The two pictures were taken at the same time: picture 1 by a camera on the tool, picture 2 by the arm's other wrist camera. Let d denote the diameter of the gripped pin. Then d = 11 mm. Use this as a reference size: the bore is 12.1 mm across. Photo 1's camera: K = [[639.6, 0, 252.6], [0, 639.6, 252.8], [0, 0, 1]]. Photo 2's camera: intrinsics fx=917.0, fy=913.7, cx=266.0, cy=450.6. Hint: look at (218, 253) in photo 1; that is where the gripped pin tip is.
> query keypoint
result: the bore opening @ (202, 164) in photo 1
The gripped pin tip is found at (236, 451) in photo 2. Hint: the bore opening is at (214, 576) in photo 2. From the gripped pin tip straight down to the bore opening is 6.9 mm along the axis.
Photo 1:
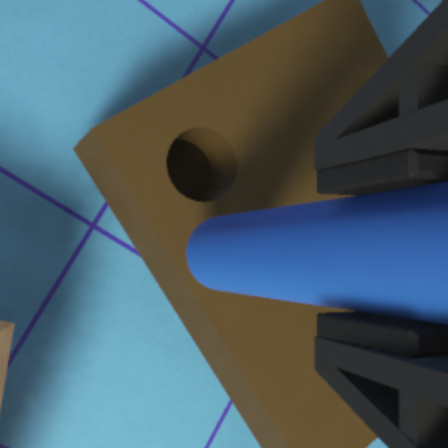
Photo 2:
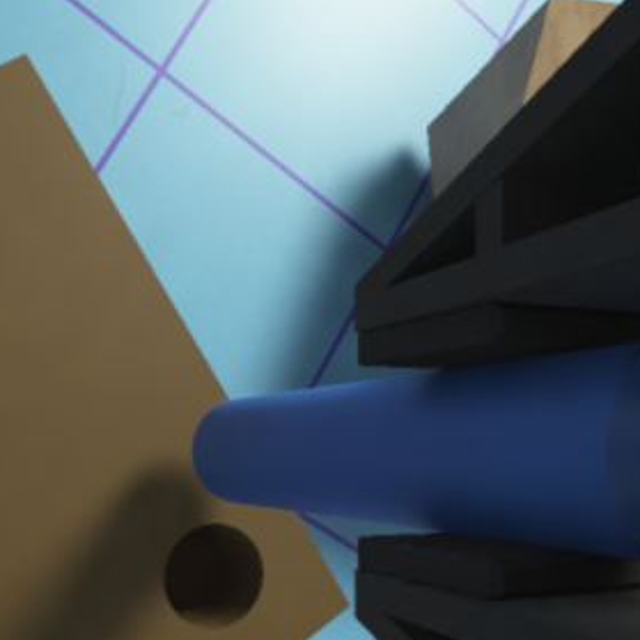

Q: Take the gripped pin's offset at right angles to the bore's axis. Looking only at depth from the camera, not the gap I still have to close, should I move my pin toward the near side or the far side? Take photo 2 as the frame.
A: Toward the far side.
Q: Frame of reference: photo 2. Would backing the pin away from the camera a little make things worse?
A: No
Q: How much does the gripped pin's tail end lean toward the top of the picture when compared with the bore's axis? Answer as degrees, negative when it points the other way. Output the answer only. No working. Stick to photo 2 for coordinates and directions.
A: 0
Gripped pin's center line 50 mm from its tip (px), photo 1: (437, 253)
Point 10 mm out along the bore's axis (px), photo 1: (224, 156)
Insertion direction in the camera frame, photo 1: [-0.40, 0.00, 0.92]
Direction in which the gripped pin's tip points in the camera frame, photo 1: [-0.40, 0.00, 0.92]
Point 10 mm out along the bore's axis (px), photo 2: (248, 588)
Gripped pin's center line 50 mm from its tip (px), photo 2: (562, 451)
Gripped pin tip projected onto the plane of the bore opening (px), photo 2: (213, 451)
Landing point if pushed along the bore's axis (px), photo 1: (203, 253)
